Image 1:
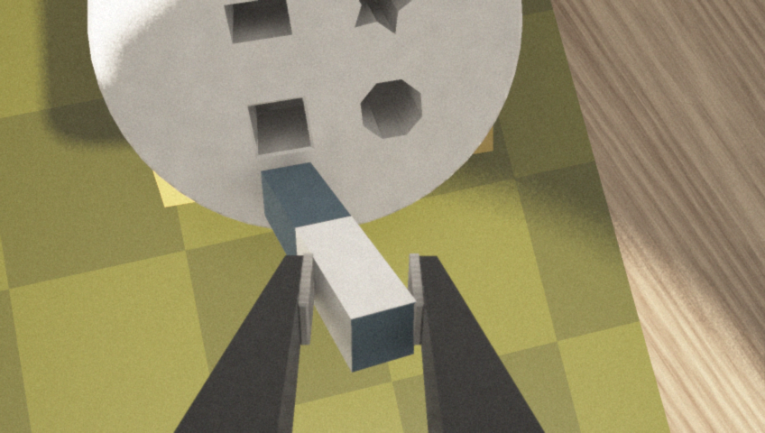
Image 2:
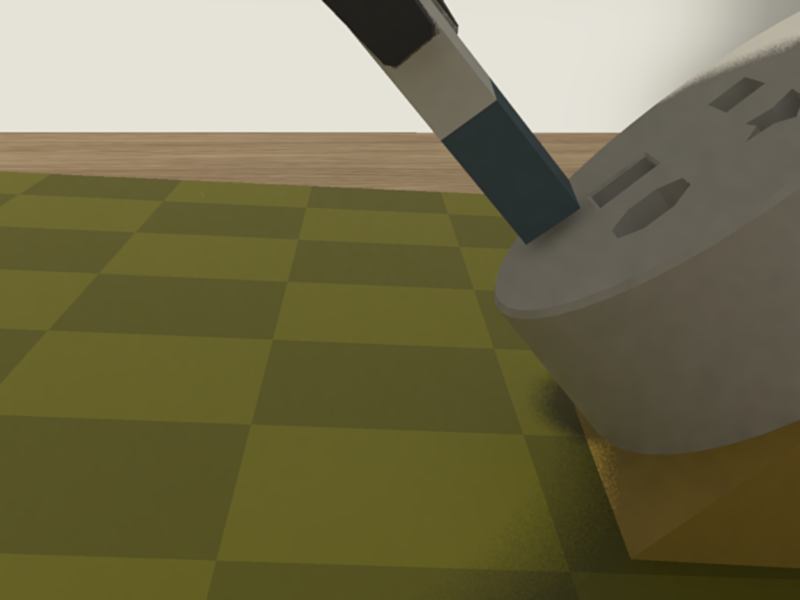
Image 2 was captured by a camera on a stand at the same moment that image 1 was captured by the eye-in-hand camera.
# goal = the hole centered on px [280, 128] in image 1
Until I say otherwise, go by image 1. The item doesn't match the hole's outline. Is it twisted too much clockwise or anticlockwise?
clockwise

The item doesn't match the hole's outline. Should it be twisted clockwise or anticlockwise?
anticlockwise

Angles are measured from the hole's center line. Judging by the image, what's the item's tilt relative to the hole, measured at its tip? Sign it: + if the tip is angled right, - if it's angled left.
-14°

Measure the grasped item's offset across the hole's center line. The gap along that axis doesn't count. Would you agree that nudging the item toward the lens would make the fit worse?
No
